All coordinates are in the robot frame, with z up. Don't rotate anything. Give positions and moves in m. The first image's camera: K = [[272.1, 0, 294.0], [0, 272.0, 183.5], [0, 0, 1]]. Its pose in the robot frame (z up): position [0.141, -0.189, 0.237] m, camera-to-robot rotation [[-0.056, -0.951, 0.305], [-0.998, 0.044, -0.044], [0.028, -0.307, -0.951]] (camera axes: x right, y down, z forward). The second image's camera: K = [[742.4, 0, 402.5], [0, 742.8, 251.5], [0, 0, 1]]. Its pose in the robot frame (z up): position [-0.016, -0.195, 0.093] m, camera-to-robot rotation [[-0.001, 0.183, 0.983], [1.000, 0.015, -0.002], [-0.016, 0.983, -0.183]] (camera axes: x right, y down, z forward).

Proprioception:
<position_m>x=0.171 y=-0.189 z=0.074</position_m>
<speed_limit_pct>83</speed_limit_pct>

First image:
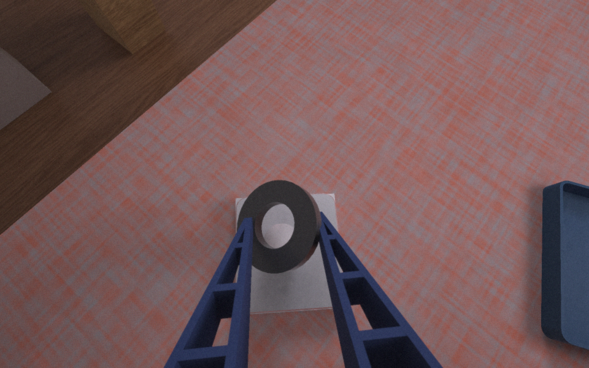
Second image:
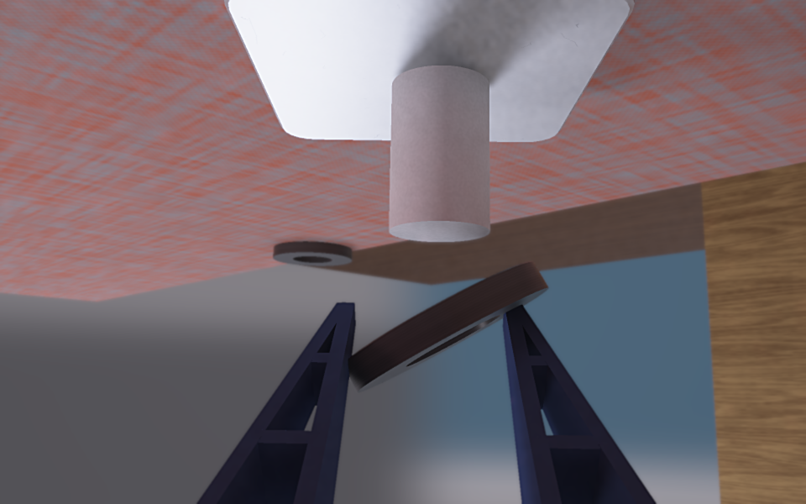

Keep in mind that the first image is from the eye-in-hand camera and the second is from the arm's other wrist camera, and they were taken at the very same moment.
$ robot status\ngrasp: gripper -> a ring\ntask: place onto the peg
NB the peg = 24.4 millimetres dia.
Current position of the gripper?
x=0.171 y=-0.189 z=0.074
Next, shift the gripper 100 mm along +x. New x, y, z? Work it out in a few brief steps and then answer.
Now at x=0.171 y=-0.189 z=0.074
Move by x=0.100 y=0.000 z=0.000
x: 0.171 + 0.100 = 0.271
y: -0.189 + 0.000 = -0.189
z: 0.074 + 0.000 = 0.074
Final answer: x=0.271 y=-0.189 z=0.074
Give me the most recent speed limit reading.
83%
